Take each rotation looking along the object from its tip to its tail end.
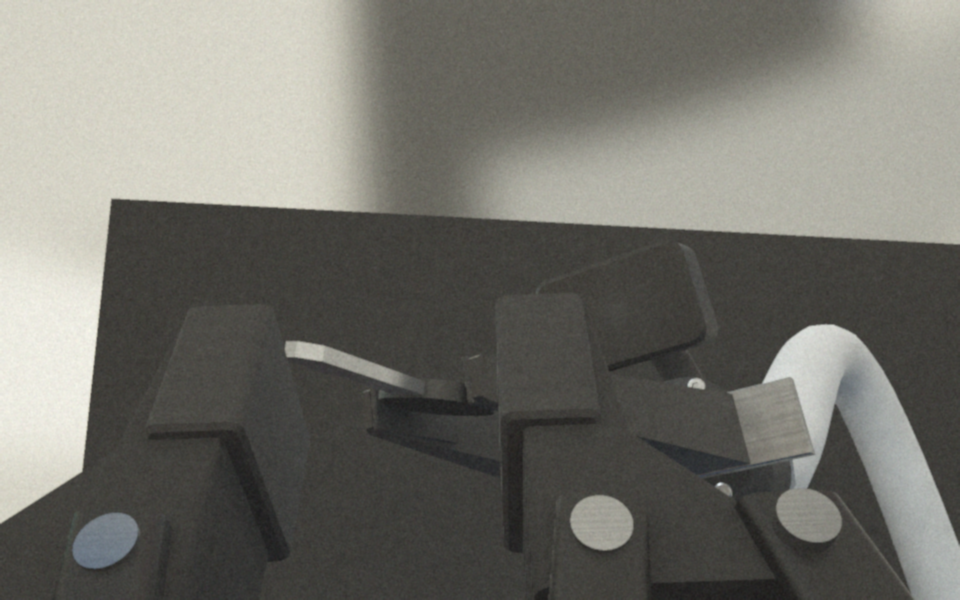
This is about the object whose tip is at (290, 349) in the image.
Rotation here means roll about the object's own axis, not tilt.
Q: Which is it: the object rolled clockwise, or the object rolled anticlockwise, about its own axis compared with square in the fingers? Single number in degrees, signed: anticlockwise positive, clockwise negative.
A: -14.7
